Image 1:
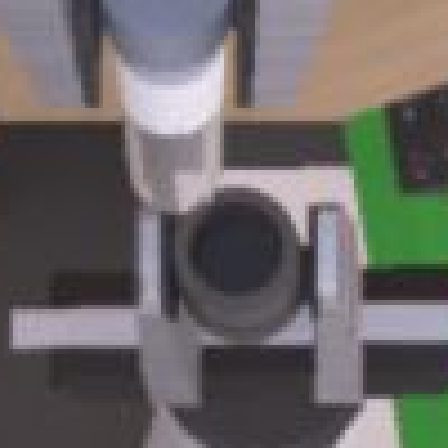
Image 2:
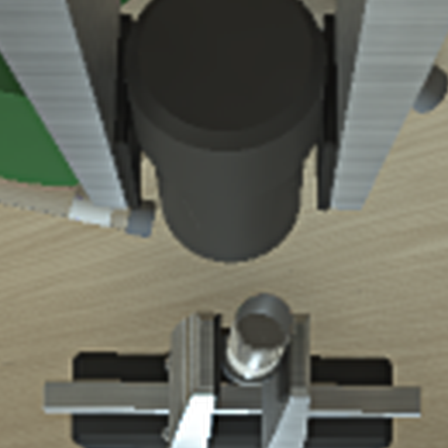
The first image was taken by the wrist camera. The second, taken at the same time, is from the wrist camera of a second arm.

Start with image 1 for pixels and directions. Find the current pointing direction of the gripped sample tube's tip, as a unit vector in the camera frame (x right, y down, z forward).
[-0.02, 0.33, 0.94]
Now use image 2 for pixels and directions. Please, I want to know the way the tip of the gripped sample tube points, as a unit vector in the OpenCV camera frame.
[0.05, -0.16, -0.99]
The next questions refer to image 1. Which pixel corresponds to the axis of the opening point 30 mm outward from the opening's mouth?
(228, 218)
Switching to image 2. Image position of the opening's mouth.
(230, 197)
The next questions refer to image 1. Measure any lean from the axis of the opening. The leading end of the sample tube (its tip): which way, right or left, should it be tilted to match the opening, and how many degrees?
Right, 3°
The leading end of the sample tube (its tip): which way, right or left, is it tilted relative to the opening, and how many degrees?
Left, 3°
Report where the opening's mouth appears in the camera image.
(235, 248)
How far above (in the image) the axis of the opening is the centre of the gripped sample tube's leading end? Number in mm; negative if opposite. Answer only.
+1.0
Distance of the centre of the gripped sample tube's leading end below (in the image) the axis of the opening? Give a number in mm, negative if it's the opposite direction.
-1.0
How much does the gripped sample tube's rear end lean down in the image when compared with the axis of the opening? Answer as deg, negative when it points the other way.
-10
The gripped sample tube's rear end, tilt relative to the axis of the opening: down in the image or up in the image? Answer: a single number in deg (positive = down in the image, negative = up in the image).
-10
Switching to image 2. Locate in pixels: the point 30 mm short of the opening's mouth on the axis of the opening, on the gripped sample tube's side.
(233, 269)
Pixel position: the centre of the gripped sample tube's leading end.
(264, 322)
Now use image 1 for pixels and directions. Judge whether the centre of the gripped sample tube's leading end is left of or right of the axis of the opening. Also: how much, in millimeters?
5.0 mm left
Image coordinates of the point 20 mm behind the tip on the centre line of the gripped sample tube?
(172, 111)
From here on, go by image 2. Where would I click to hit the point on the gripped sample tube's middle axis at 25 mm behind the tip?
(257, 339)
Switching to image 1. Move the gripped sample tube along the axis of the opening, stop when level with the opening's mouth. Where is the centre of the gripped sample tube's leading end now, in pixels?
(202, 241)
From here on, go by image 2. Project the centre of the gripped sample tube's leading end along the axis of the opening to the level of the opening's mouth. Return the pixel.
(268, 190)
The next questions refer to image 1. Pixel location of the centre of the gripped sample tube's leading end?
(175, 172)
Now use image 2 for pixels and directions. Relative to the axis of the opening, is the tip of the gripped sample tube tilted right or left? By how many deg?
3 deg right
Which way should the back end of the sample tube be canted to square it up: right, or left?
It should be canted right.
